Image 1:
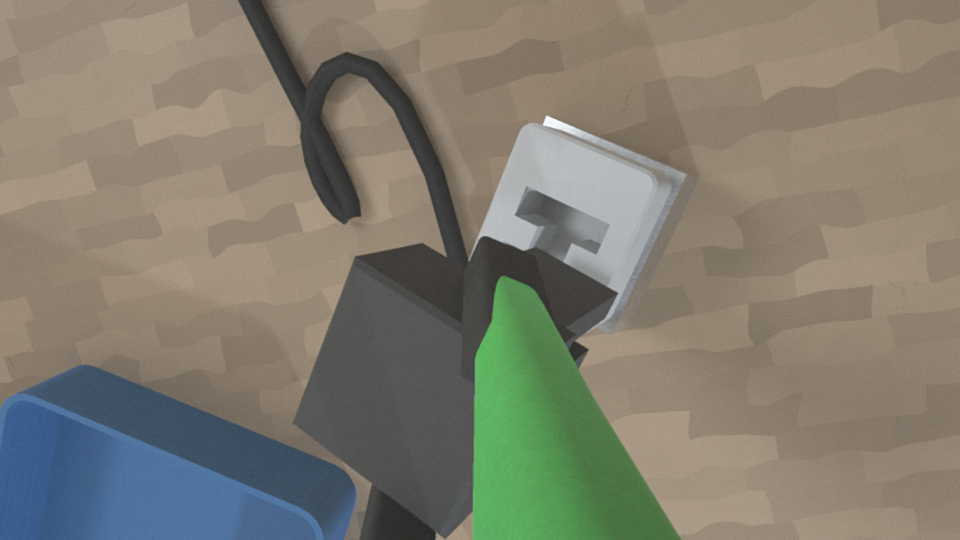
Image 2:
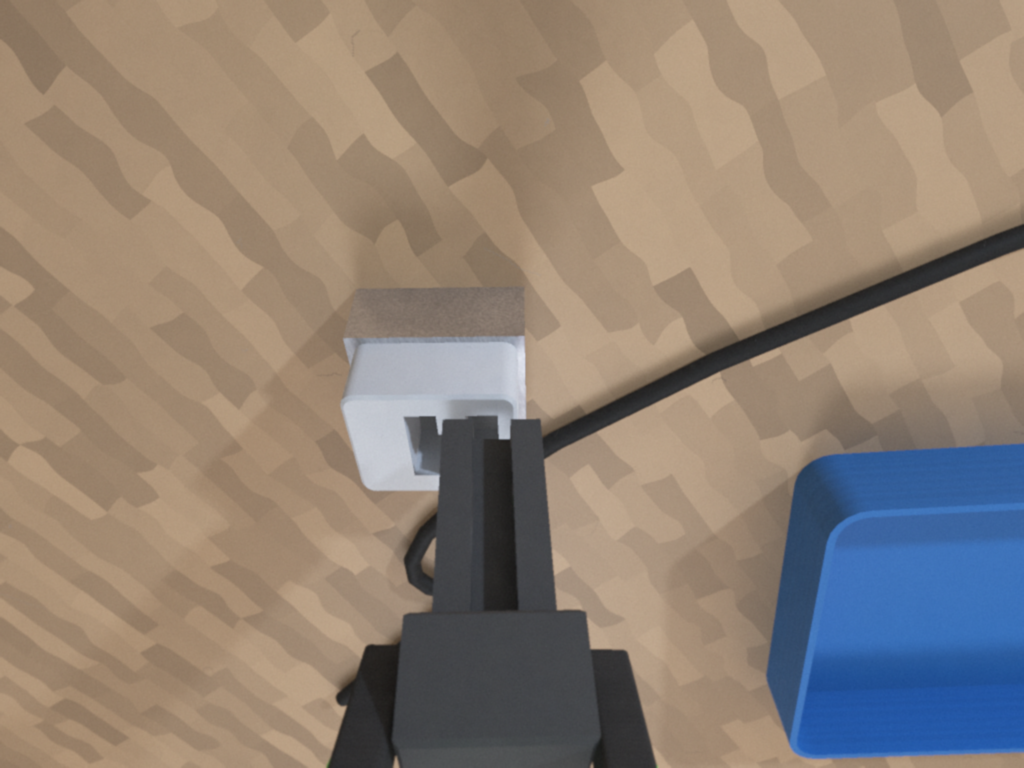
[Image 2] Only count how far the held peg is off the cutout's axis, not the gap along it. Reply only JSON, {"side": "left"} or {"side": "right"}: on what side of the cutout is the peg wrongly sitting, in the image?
{"side": "right"}
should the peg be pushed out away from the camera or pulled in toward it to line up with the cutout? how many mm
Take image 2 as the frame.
pushed out away from the camera, 12.1 mm
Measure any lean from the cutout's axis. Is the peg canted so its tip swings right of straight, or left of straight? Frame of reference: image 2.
Left
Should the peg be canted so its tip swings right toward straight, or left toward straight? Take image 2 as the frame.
Right
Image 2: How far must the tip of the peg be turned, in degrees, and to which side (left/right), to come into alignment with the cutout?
3 degrees, right
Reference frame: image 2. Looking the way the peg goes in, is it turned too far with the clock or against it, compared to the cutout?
With it
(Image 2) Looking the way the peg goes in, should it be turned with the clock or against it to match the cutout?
Against it
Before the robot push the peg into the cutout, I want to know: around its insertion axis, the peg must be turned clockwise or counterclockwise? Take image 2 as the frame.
Counterclockwise
